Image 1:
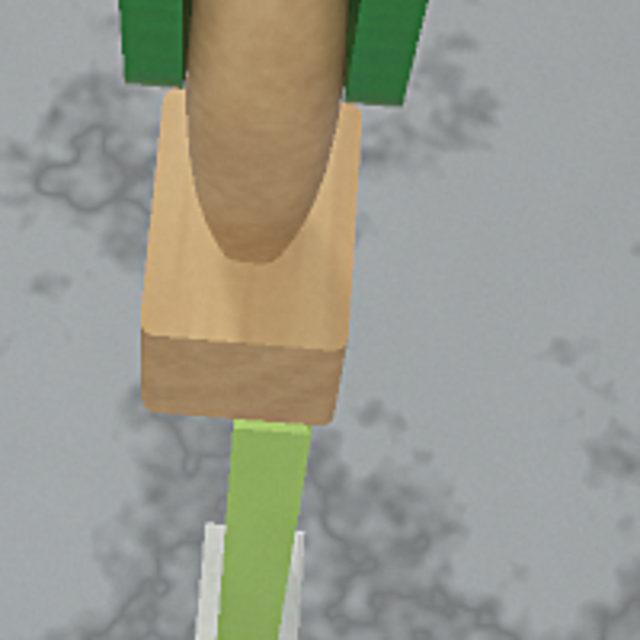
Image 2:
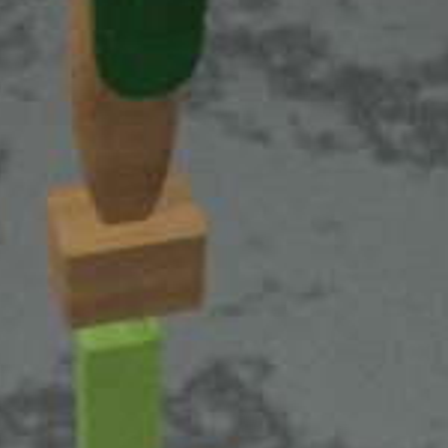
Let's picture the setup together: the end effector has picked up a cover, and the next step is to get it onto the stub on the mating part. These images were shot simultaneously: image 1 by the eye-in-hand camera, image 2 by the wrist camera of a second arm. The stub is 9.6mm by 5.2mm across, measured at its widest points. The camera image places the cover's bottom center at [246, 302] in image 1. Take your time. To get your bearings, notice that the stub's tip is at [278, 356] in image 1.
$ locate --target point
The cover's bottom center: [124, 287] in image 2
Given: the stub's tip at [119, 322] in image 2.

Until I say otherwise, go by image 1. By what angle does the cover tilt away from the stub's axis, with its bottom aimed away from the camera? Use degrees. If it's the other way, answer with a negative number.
0

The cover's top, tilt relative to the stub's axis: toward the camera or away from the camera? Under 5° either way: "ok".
ok

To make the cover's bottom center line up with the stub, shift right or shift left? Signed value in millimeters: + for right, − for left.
2.4

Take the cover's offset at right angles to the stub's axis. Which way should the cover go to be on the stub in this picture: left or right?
right

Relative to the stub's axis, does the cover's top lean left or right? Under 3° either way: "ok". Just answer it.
ok
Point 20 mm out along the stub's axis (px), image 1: [295, 215]
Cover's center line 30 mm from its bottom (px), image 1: [267, 45]
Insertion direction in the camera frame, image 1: [-0.06, 0.41, 0.91]
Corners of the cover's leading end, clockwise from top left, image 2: [44, 265], [178, 243], [205, 309], [66, 333]
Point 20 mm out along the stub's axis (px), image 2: [119, 194]
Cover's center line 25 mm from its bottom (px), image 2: [124, 116]
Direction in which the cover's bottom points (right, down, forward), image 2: [-0.04, 0.76, 0.65]
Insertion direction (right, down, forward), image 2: [-0.04, 0.76, 0.65]
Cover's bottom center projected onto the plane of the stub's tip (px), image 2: [124, 336]
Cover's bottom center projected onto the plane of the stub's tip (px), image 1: [242, 354]
